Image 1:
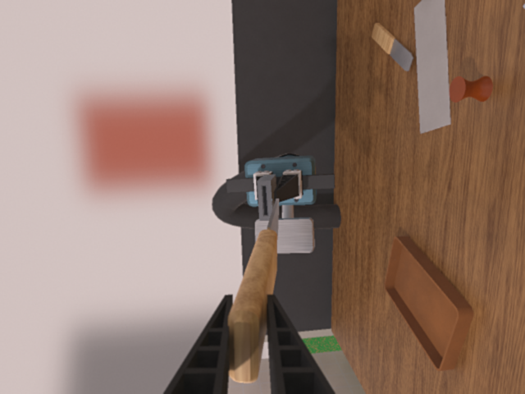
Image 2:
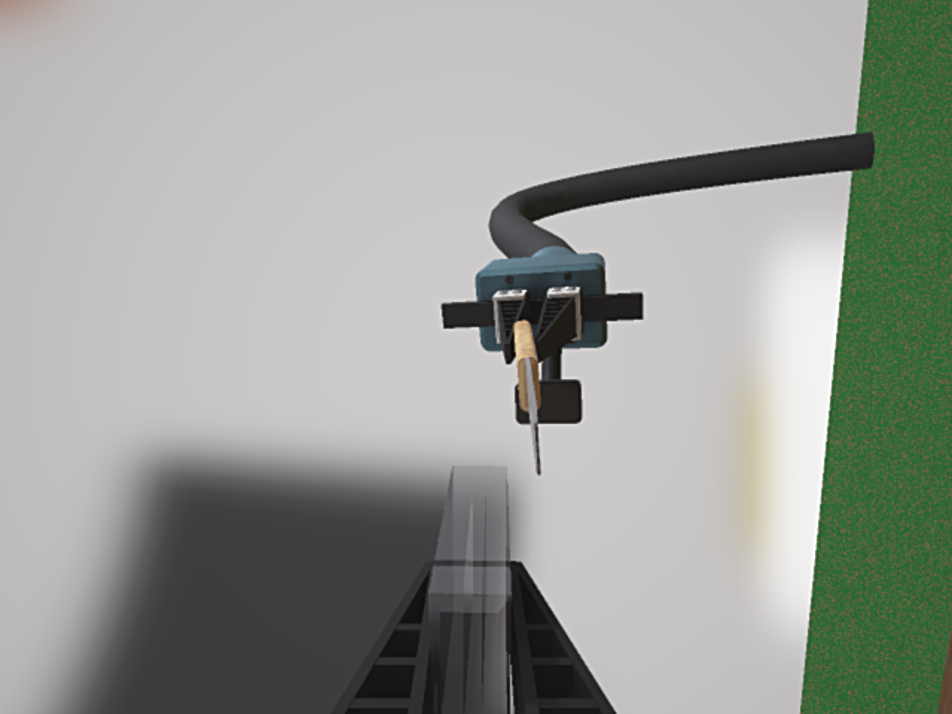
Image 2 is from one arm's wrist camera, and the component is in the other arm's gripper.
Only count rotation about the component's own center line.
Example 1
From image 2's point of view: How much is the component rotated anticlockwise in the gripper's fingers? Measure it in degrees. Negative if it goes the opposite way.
0
